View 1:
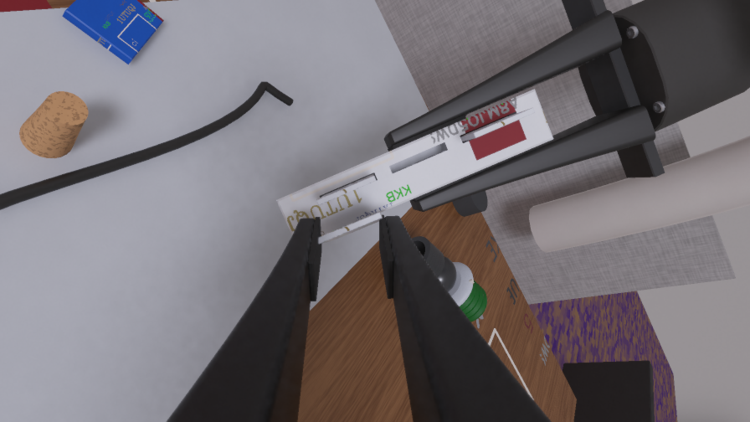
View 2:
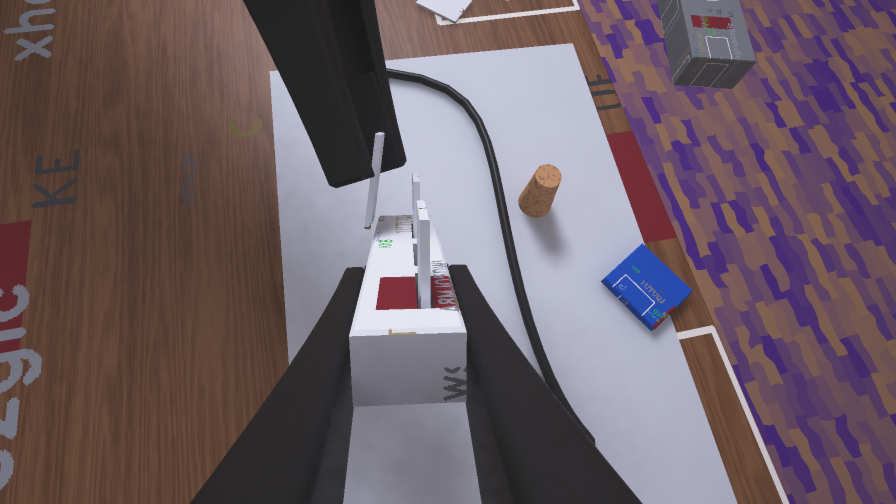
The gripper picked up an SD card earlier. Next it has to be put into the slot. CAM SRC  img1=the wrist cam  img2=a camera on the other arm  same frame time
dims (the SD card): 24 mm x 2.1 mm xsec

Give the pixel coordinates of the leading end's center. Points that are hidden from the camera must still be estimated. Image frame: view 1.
(356, 227)
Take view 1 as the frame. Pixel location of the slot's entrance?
(418, 158)
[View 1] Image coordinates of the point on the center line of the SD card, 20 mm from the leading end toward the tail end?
(352, 228)
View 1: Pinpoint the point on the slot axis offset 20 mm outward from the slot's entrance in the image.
(424, 156)
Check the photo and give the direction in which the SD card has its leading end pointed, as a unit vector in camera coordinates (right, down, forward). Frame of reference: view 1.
[0.07, 0.04, 1.00]
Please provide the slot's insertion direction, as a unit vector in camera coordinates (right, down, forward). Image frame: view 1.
[0.00, -0.10, 1.00]
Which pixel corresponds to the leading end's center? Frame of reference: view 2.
(369, 222)
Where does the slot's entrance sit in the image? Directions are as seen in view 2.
(419, 253)
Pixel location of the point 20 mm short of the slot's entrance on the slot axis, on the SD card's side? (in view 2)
(418, 186)
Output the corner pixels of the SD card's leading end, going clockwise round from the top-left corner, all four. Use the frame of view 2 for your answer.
(369, 216), (374, 217), (370, 229), (364, 229)
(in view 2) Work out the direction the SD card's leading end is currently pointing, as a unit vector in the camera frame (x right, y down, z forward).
[-0.15, 0.96, 0.23]
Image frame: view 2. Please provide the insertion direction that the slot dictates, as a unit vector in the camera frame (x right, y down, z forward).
[0.01, 0.97, 0.25]
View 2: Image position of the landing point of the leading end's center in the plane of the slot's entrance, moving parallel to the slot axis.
(370, 229)
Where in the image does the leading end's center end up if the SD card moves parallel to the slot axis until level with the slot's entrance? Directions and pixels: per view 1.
(357, 227)
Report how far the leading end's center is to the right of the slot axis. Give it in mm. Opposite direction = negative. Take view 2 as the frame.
-16
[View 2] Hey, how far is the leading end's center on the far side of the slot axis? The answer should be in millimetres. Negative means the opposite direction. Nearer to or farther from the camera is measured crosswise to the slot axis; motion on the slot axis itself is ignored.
+36
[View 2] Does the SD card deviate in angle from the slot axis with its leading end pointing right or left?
Left
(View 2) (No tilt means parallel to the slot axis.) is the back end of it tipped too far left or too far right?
right
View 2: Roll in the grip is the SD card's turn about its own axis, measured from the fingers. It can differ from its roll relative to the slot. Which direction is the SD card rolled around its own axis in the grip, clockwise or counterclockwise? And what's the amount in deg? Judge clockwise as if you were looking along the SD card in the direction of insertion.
20.8° counterclockwise
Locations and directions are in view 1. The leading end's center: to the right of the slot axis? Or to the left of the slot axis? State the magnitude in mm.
26 mm left
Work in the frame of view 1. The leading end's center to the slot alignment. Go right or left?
Right
